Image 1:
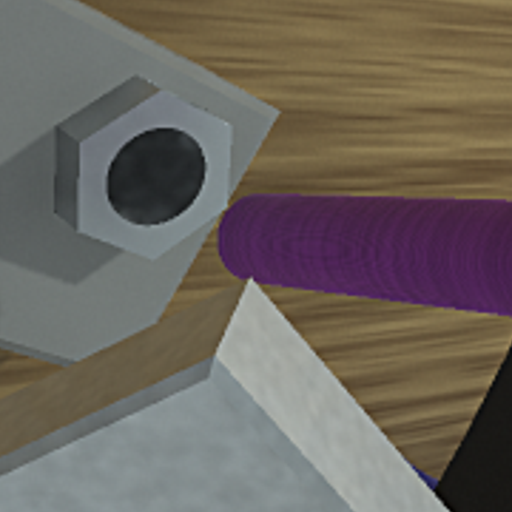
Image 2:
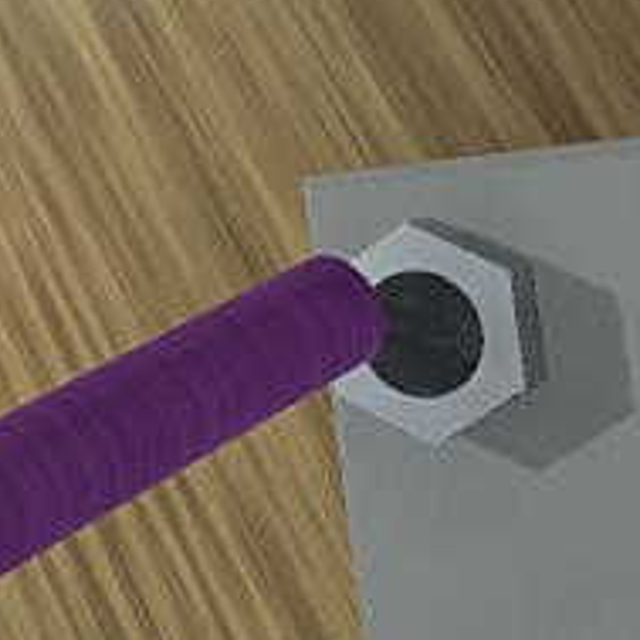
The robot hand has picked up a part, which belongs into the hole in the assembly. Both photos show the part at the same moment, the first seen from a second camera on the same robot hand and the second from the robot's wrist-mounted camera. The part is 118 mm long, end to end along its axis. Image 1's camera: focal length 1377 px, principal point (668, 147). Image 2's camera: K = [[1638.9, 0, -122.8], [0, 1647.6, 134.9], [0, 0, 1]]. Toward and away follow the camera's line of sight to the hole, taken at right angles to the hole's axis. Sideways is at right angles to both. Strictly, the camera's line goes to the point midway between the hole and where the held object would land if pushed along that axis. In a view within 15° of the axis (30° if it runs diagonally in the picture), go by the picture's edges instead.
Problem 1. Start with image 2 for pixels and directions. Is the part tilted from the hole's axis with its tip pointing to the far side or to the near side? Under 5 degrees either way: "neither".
Near side

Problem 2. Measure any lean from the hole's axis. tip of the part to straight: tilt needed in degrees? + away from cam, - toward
+18°

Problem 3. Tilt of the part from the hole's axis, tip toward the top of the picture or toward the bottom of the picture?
Up

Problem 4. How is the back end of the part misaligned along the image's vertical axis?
Tilted down

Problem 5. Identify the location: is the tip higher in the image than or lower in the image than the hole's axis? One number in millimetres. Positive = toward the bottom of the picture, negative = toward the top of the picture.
-5.7

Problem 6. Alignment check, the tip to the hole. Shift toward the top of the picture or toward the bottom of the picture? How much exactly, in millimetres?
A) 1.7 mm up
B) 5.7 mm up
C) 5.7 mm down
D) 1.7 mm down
C
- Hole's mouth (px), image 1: (157, 177)
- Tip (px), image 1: (259, 238)
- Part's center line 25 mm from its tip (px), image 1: (346, 244)
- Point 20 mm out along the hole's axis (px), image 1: (221, 222)
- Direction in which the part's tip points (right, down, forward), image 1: [-0.68, 0.01, 0.73]
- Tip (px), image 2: (336, 310)
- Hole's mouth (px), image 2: (419, 334)
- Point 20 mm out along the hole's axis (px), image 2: (353, 357)
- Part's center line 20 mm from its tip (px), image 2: (221, 373)
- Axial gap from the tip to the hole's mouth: 22.0 mm
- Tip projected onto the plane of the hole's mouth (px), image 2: (410, 288)
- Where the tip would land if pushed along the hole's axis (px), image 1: (187, 187)

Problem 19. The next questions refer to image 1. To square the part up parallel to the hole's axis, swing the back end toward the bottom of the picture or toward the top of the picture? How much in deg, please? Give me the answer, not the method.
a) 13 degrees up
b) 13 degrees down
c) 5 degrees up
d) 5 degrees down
b
